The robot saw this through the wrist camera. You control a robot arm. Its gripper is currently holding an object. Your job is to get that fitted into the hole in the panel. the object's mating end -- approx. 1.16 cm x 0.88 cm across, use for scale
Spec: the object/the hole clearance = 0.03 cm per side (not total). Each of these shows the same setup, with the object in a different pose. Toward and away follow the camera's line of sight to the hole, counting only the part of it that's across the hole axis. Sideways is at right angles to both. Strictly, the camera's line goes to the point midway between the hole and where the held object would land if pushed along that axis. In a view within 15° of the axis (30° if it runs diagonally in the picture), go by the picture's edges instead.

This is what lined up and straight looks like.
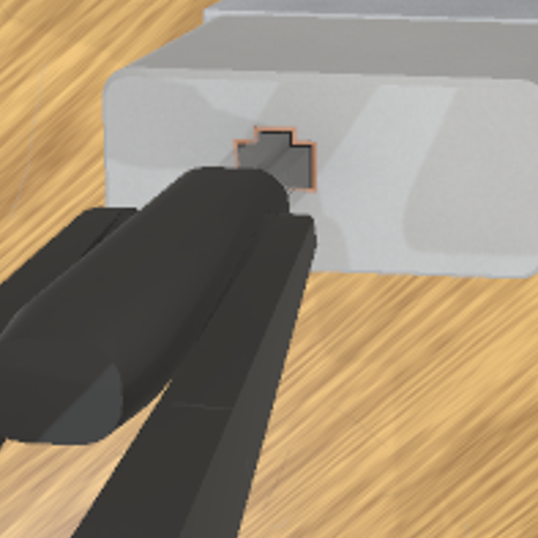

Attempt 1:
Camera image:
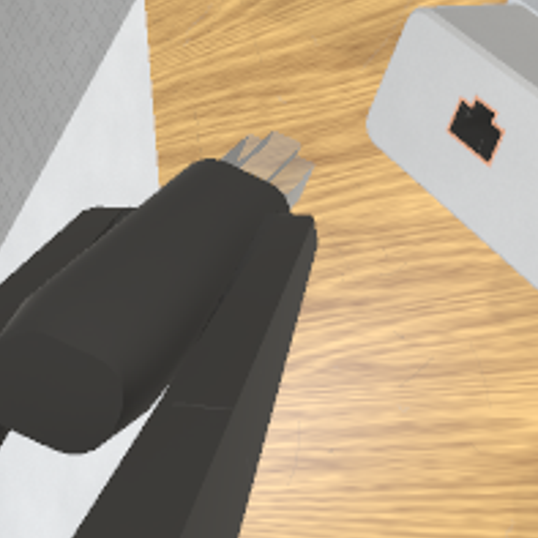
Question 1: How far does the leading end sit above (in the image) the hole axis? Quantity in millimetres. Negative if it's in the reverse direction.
1
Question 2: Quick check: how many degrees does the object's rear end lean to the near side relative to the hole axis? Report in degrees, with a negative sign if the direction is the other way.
25.2
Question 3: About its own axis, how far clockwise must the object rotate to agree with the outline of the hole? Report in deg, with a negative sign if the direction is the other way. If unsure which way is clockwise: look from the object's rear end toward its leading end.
-1.5
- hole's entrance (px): [475, 131]
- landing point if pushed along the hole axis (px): [470, 126]

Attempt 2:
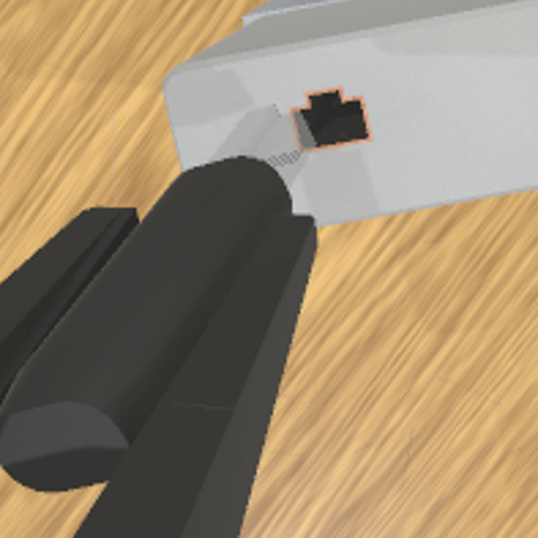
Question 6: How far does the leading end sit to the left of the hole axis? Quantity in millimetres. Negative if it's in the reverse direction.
4
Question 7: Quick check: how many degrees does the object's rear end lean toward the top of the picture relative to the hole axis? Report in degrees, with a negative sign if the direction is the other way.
-13.3
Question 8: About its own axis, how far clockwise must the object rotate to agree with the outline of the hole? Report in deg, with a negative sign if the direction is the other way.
7.0
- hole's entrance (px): [331, 124]
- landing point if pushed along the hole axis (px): [307, 107]

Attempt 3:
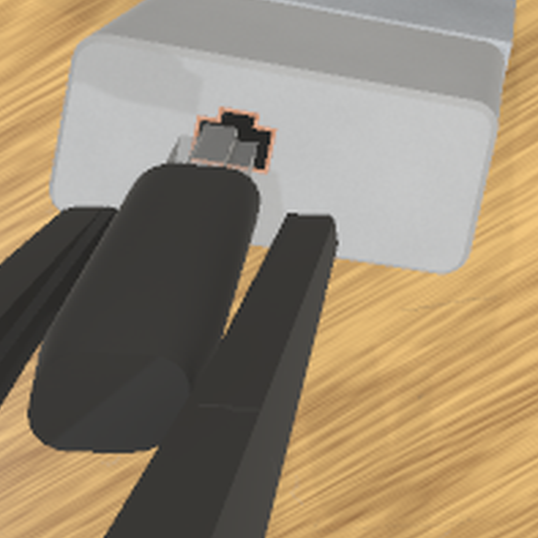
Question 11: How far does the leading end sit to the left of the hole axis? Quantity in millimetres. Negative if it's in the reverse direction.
-1
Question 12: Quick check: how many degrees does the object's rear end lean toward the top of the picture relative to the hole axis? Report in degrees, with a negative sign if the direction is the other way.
-2.0
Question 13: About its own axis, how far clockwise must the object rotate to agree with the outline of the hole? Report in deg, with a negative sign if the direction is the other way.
0.3
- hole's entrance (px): [232, 144]
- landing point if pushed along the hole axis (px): [240, 126]

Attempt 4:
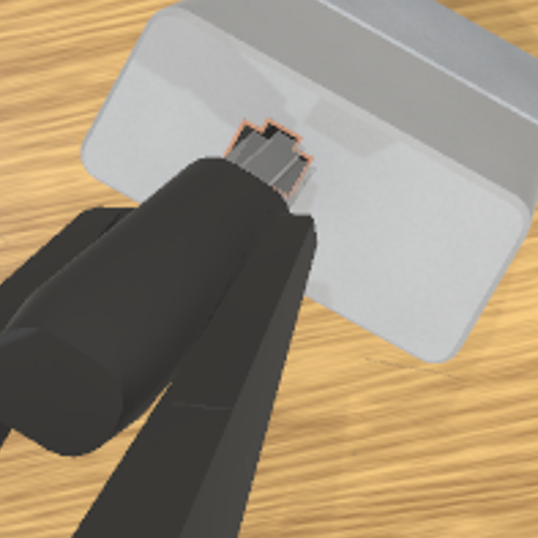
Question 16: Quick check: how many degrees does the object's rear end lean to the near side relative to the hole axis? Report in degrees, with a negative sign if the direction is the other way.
-1.7
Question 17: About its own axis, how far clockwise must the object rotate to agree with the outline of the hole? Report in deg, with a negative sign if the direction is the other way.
-2.5
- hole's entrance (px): [267, 159]
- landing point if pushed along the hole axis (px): [289, 151]

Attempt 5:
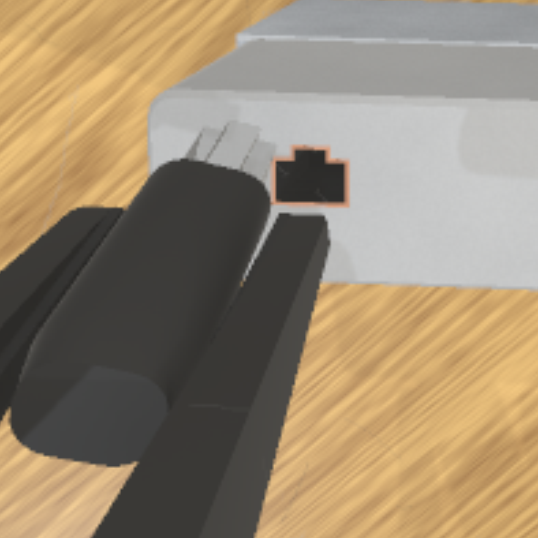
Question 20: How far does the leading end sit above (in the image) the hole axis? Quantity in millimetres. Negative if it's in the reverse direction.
12
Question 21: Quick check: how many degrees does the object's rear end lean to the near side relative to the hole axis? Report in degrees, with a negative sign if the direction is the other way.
2.7
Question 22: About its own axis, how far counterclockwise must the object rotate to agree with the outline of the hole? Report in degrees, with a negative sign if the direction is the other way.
18.6
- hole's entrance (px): [310, 182]
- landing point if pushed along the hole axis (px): [261, 131]

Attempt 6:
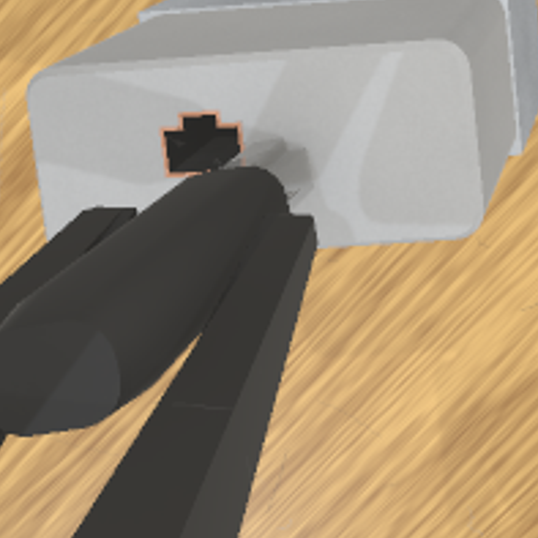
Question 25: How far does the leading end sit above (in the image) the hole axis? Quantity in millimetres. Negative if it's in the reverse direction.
-11
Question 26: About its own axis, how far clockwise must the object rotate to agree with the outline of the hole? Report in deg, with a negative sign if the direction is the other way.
5.5
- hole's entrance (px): [203, 150]
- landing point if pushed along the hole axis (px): [276, 171]

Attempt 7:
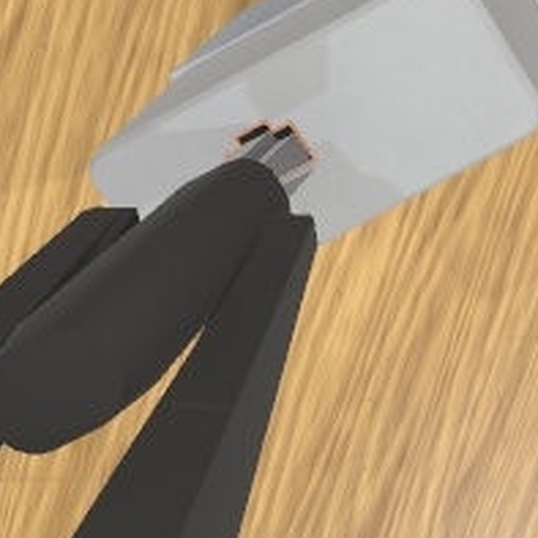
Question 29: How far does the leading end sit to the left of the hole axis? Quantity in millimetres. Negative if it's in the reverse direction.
-1
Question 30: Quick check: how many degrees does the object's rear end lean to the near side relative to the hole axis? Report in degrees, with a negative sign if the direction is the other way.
2.6
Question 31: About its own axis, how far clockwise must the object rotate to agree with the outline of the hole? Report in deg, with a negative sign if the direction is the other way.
-0.8
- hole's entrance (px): [270, 158]
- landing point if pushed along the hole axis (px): [287, 148]
